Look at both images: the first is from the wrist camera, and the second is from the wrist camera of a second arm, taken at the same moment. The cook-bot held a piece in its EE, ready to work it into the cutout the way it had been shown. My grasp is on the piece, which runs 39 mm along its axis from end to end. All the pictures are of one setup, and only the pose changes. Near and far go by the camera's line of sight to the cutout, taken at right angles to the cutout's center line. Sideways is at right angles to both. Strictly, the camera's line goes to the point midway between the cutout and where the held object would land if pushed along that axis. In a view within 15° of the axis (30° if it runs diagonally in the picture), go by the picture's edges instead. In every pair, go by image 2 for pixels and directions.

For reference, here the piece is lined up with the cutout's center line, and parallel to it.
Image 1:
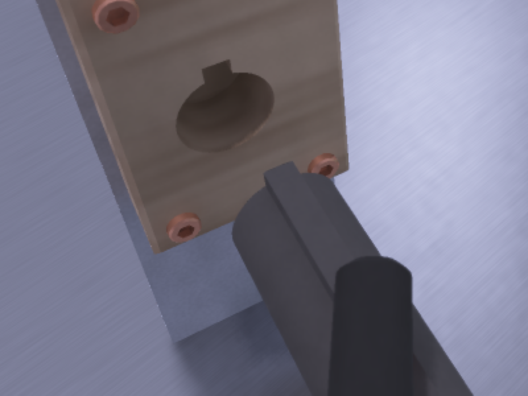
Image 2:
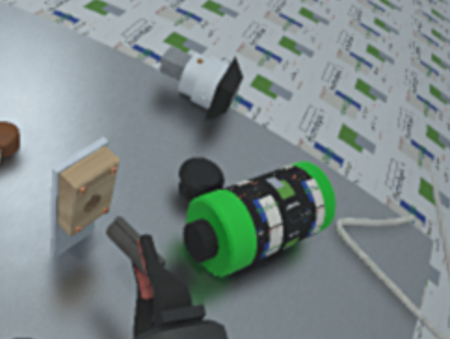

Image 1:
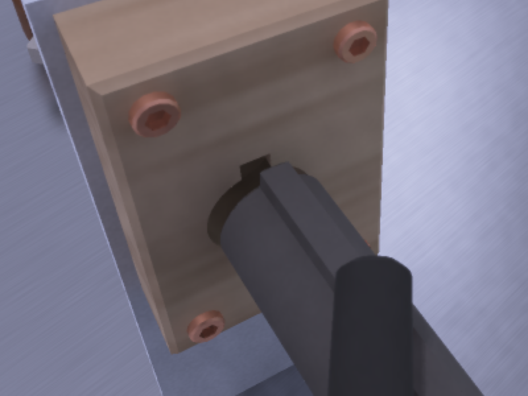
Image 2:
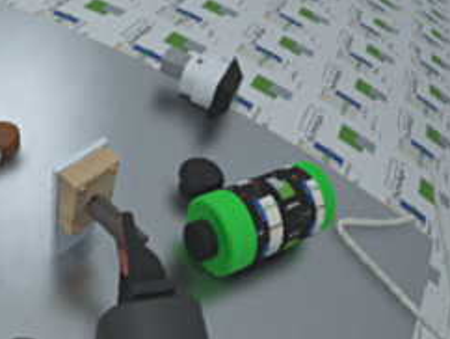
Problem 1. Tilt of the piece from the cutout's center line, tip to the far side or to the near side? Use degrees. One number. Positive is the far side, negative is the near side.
-2.7
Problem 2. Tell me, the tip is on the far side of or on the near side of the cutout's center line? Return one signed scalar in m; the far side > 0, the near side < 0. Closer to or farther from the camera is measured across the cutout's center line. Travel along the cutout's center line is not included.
-0.0019
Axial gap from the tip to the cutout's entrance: 0.0029 m

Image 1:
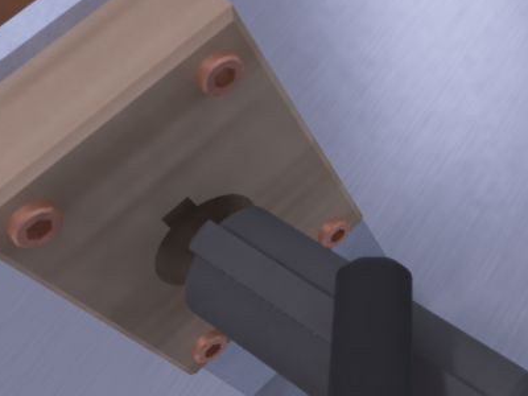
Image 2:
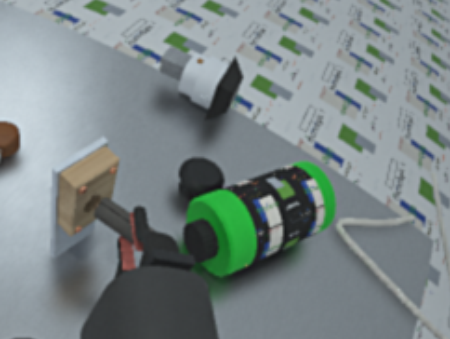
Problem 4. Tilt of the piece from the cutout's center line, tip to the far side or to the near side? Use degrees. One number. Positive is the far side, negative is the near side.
-10.8
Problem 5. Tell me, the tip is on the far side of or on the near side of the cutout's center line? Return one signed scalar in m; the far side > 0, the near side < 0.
-0.0026
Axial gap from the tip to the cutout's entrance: 0.0058 m

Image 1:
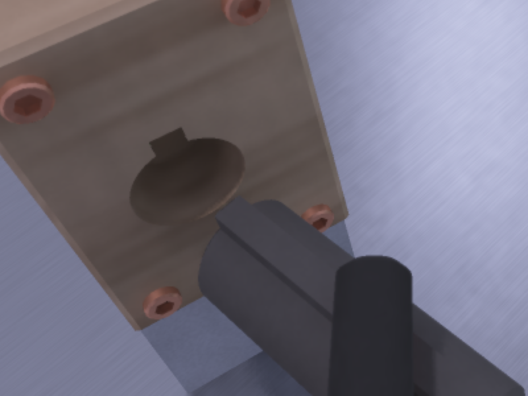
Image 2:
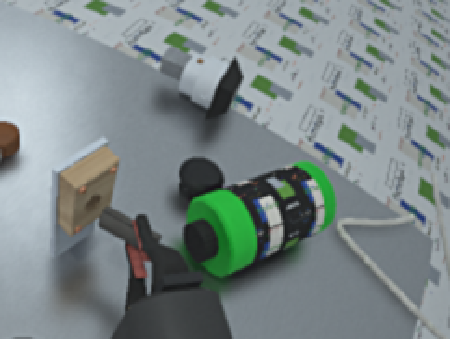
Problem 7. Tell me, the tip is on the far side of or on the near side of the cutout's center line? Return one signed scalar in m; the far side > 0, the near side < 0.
0.0065
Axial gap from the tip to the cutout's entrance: 0.0083 m

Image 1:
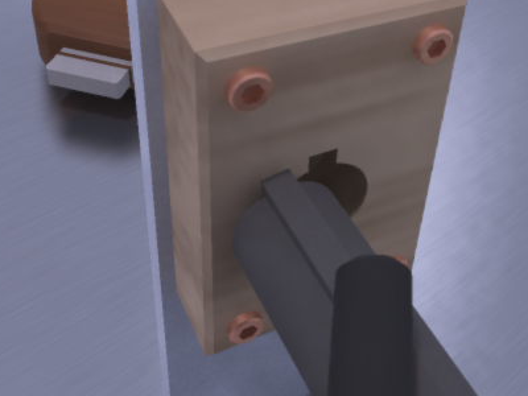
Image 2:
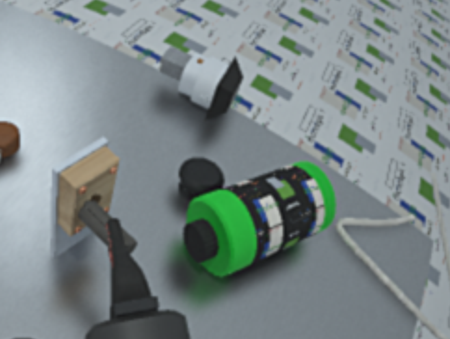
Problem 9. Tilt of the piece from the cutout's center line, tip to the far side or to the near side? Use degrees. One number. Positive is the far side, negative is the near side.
1.9
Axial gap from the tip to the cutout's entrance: 0.0005 m
